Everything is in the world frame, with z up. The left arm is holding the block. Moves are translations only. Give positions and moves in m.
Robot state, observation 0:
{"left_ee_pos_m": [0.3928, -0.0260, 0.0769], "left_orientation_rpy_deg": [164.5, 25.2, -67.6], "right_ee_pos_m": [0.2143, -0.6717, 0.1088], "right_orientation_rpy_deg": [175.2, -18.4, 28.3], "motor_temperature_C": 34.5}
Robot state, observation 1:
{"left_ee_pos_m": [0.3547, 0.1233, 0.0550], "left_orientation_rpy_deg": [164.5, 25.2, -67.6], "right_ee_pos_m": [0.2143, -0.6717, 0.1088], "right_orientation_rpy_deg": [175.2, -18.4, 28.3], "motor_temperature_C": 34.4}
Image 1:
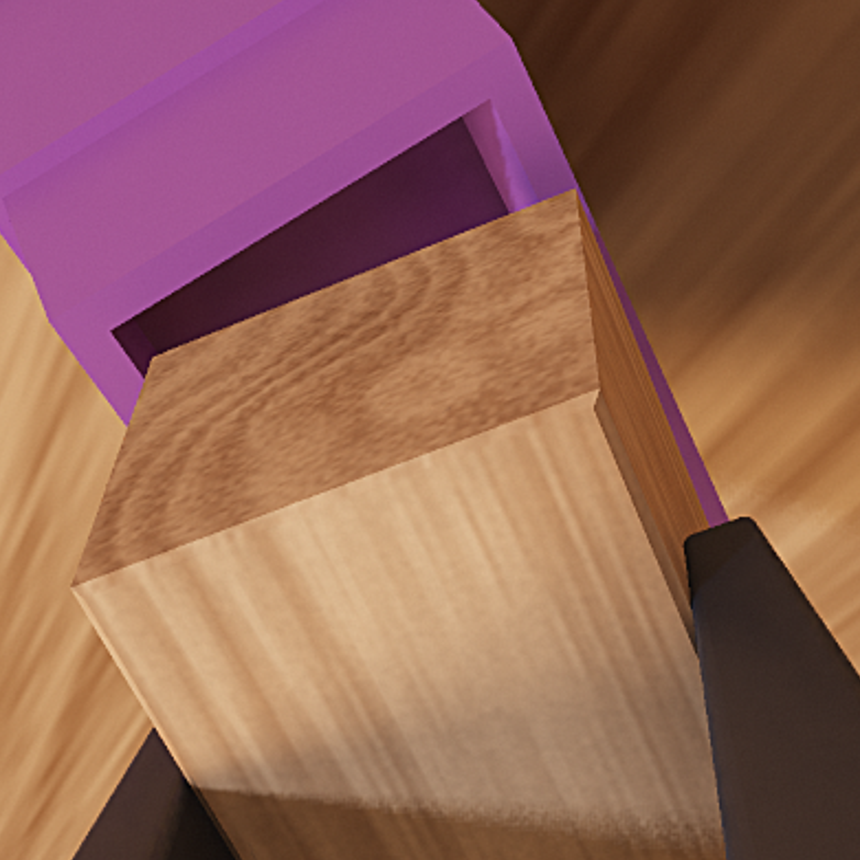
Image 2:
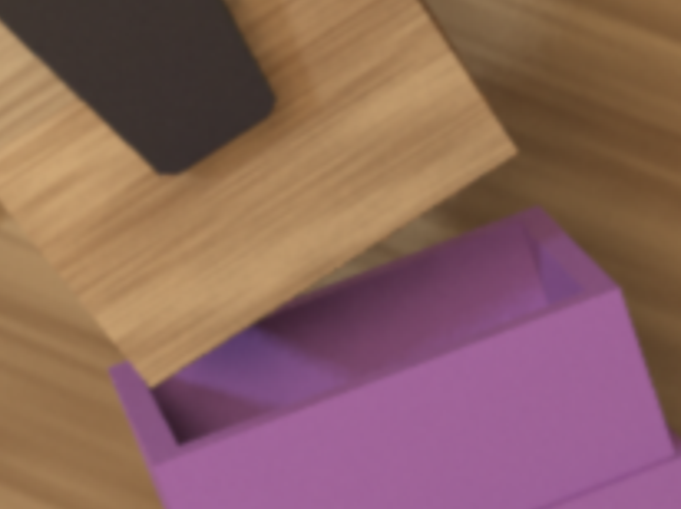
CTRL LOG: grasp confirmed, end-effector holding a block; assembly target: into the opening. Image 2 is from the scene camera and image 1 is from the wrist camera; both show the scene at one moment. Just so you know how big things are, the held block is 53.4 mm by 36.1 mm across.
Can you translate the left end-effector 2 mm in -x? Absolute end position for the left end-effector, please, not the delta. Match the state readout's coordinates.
[0.3527, 0.1233, 0.0550]

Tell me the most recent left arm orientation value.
[164.5, 25.2, -67.6]
